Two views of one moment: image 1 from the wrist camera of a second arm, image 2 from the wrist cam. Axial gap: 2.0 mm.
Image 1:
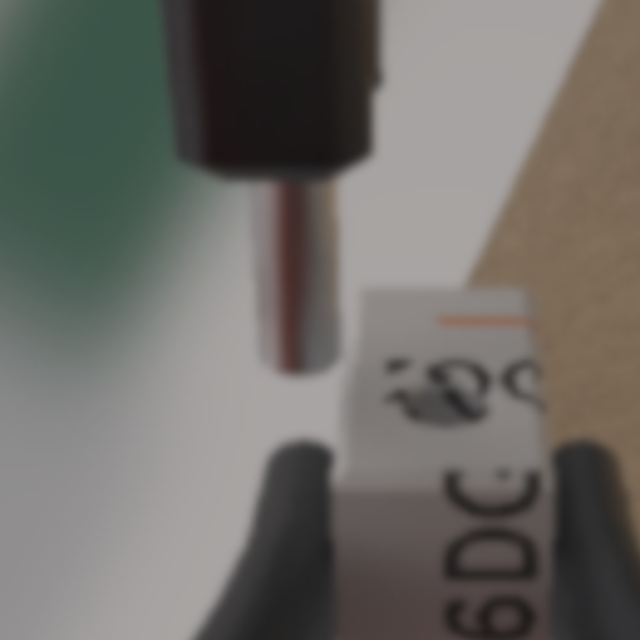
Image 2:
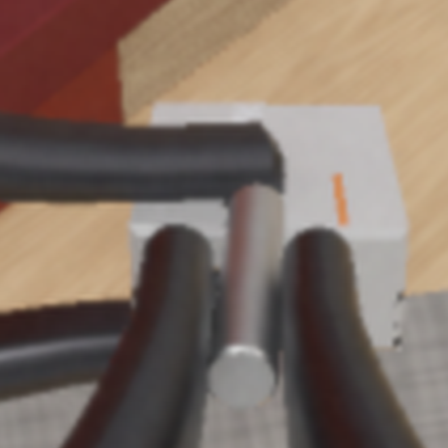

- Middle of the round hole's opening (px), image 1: (446, 402)
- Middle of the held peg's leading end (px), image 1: (301, 358)
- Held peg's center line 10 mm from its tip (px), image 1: (296, 255)
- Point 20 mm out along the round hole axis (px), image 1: (446, 181)
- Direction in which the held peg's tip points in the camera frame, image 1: [-0.02, 0.80, 0.60]
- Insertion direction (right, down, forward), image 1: [0.00, 0.82, 0.57]
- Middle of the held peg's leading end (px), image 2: (257, 210)
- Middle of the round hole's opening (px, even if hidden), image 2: (224, 294)
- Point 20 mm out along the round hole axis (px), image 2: (220, 370)
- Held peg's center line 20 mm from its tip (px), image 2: (250, 282)
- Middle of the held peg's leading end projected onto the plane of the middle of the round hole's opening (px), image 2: (257, 204)
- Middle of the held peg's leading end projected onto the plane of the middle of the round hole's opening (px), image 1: (302, 378)

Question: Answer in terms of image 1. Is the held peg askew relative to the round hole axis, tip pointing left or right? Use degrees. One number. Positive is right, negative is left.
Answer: -1

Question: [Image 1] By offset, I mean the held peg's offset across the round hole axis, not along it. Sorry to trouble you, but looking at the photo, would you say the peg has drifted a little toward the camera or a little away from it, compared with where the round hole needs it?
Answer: away

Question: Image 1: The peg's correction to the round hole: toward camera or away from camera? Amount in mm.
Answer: Toward camera, 4.8 mm.

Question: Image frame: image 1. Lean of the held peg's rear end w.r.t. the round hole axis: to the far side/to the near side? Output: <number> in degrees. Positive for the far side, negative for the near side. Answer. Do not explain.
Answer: -2
